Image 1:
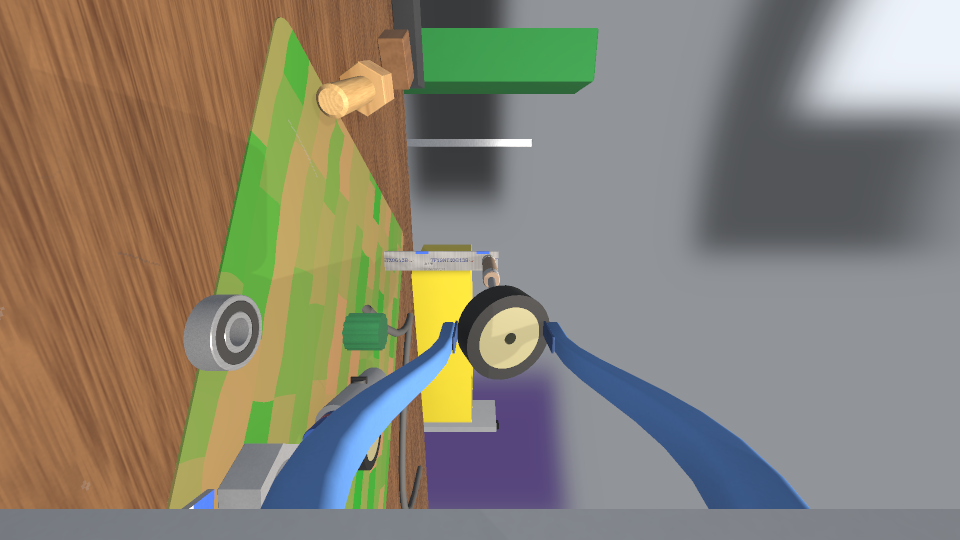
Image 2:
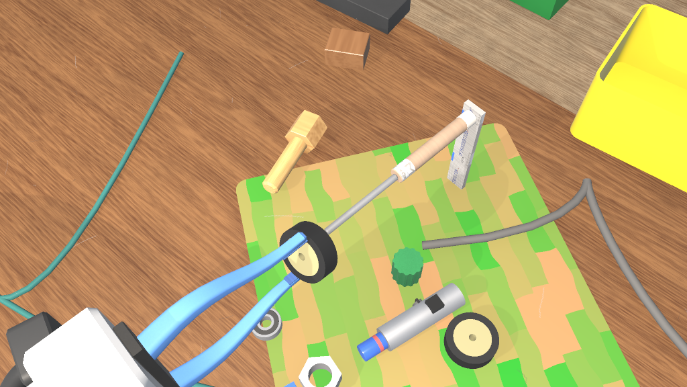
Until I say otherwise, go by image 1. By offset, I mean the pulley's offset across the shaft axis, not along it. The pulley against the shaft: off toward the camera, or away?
away

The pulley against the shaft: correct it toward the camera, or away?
toward the camera

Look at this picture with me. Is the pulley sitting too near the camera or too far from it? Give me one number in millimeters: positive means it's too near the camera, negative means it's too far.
-3.3 mm

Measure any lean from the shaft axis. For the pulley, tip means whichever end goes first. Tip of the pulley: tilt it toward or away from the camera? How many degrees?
Away, 10°

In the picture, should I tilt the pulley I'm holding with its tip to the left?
No

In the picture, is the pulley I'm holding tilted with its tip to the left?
Yes
